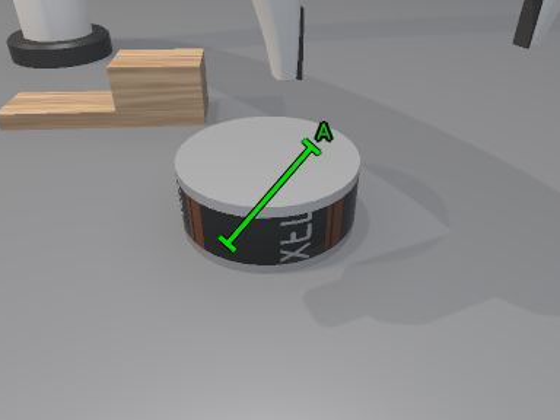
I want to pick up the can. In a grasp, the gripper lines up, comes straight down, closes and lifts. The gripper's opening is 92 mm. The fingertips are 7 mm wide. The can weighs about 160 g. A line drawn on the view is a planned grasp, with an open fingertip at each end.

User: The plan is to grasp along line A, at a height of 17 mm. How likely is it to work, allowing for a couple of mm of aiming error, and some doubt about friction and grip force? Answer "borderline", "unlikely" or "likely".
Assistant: likely
